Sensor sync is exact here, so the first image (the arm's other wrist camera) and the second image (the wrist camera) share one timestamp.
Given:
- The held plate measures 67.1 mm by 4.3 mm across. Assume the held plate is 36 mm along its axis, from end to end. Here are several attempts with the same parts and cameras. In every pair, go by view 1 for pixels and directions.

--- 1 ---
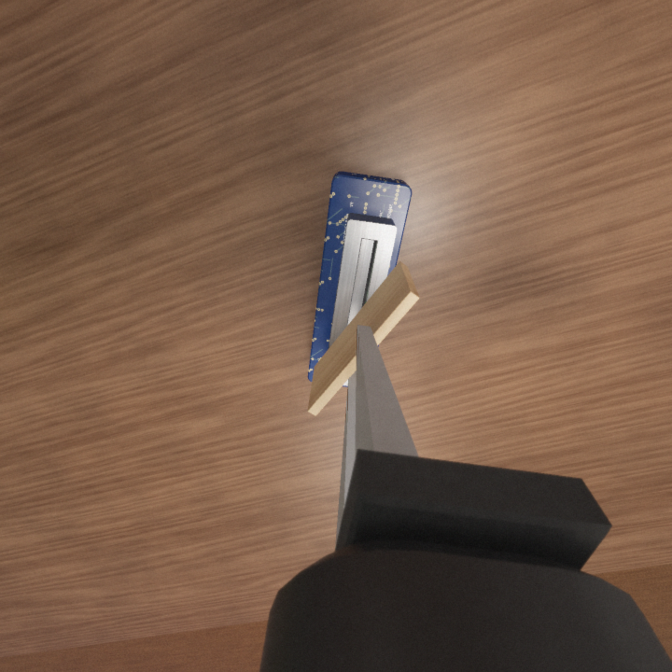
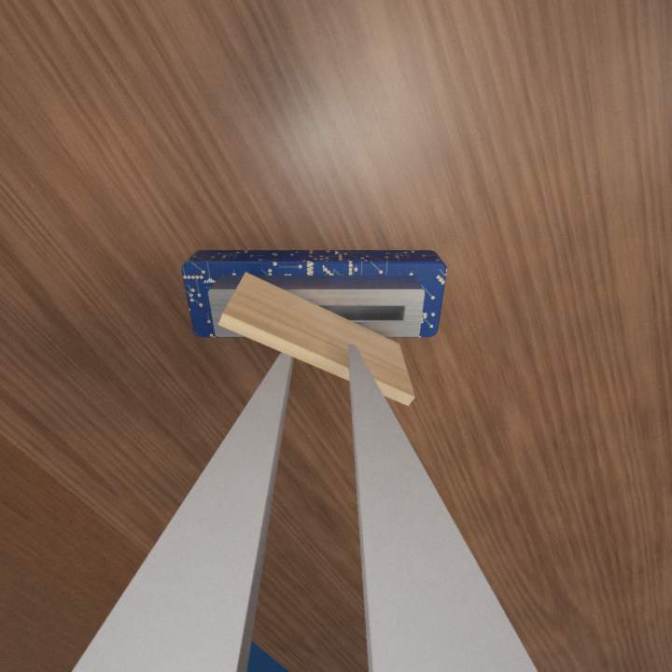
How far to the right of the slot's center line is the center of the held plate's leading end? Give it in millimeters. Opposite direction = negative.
0.3
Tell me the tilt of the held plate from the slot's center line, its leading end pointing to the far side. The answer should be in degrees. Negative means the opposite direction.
0.0
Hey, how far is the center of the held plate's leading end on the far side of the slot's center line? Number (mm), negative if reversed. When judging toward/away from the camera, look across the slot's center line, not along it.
2.9

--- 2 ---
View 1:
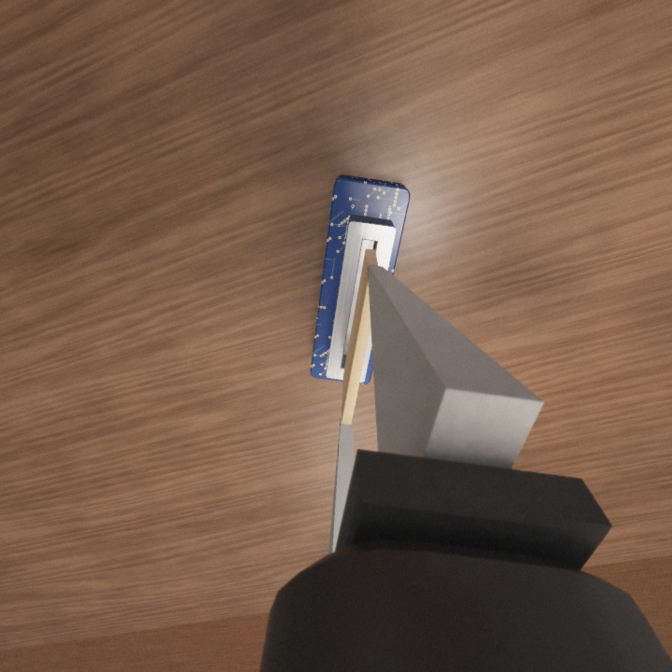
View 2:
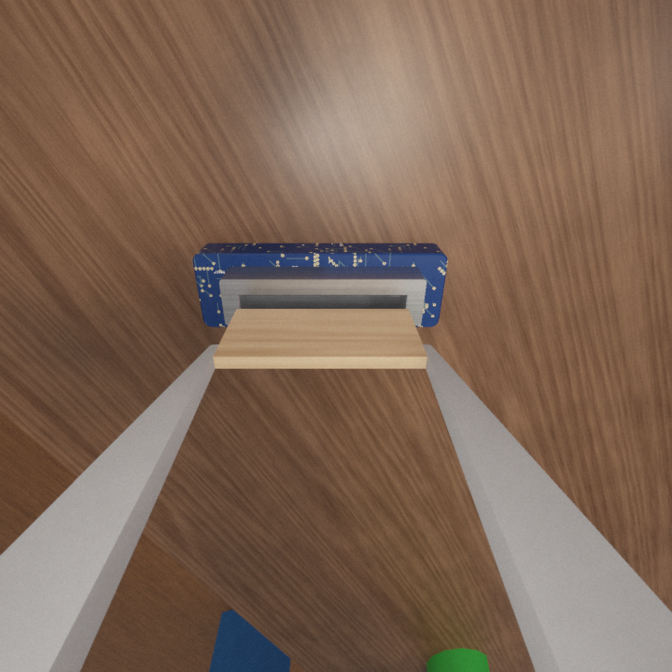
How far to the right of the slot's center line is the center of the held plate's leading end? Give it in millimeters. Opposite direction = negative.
0.0
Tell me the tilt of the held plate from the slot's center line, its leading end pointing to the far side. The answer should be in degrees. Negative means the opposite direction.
0.0
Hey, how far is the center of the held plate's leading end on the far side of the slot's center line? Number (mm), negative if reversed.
0.0

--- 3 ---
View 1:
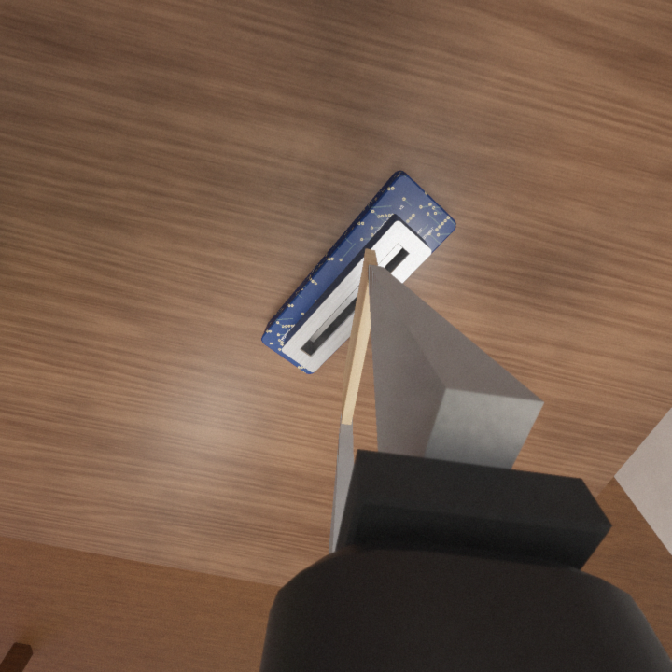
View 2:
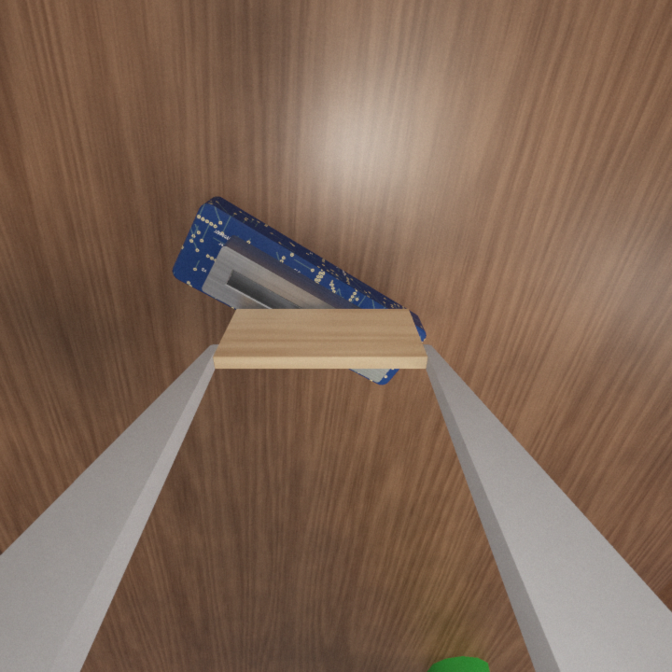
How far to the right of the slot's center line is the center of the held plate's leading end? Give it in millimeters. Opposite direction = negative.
3.2
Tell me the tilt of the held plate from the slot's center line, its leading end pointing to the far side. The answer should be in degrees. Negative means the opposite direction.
0.4
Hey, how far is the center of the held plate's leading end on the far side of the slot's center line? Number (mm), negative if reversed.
6.4

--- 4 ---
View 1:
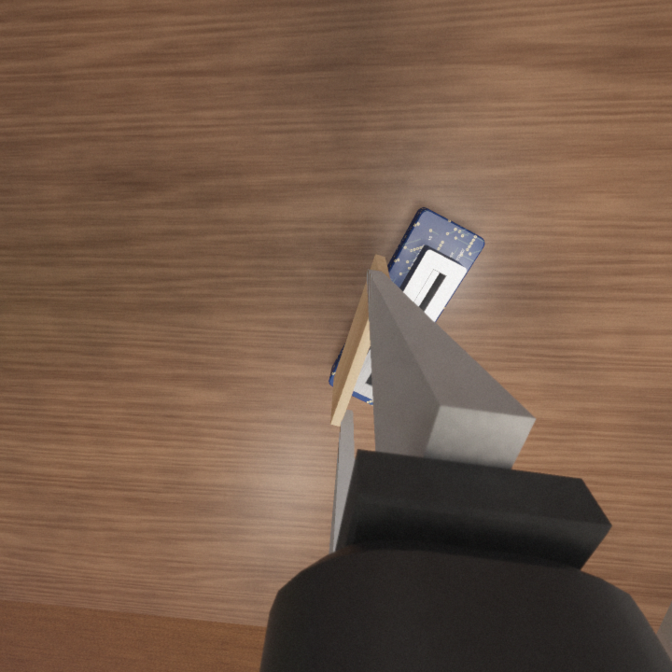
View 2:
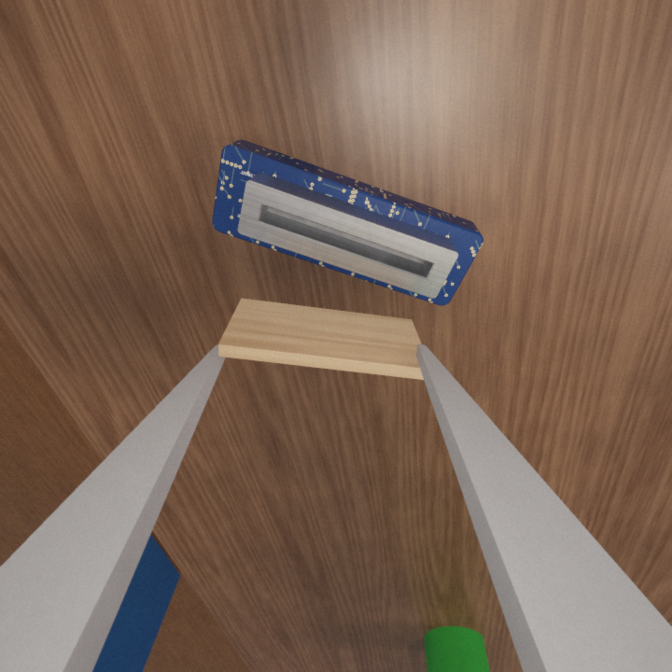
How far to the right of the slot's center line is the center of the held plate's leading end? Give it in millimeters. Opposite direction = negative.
-22.1
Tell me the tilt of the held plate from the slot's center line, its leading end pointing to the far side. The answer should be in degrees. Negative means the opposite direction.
-6.3
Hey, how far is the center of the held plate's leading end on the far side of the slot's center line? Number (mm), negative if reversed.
-11.6

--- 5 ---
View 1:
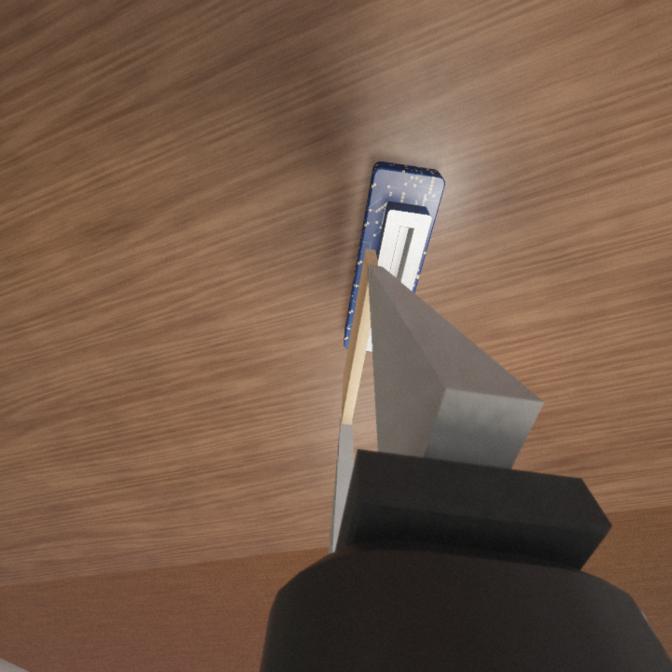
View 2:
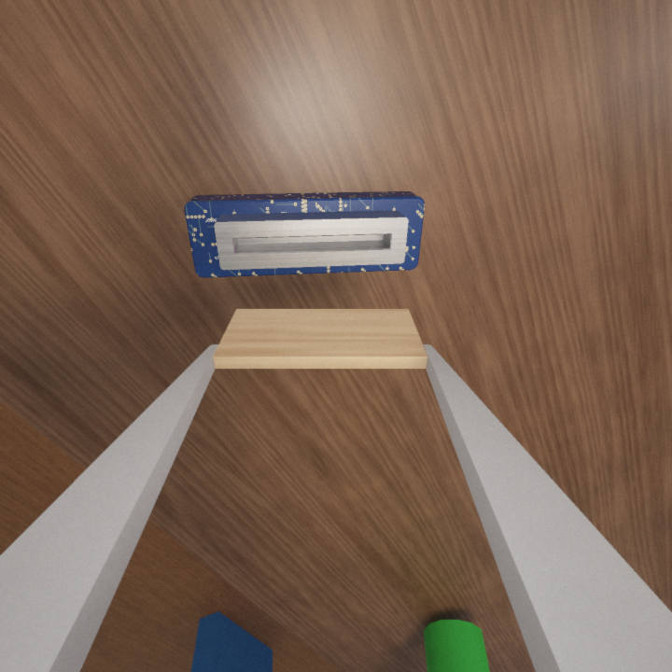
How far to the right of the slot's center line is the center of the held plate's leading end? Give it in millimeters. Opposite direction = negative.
-17.9
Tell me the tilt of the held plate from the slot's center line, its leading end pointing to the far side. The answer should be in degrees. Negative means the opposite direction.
6.0
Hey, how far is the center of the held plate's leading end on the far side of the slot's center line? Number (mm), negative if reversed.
-3.7
